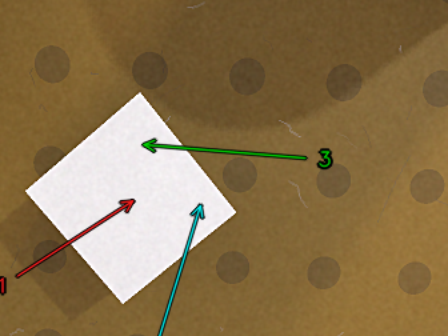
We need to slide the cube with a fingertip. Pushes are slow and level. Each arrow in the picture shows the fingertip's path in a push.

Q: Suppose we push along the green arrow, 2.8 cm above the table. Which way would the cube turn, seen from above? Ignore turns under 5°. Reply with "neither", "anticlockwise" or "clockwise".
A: anticlockwise

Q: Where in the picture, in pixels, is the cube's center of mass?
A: [137, 197]

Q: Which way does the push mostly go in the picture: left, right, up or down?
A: left

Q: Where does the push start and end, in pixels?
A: From [305, 158] to [143, 144]
